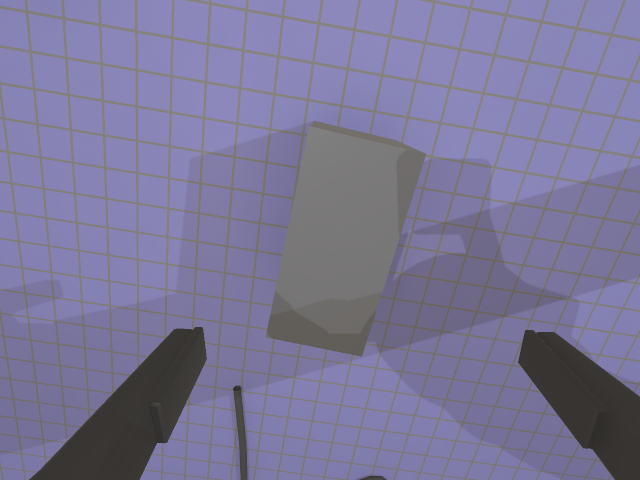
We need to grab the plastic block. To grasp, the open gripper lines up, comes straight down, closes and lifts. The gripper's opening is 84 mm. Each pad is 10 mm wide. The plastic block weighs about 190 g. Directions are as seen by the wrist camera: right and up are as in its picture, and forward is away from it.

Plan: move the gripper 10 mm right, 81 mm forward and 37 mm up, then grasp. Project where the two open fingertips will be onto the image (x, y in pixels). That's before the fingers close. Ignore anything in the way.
(276, 220) and (449, 221)

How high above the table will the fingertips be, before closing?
16 mm

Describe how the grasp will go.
It's held firmly, and lifts cleanly.

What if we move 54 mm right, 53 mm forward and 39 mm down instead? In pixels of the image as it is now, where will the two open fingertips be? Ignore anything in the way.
(375, 401) and (580, 404)

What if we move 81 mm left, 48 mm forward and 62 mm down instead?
(41, 464) and (250, 467)

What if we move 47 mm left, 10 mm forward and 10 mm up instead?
(56, 299) and (341, 301)

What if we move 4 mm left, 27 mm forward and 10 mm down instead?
(218, 351) and (465, 354)
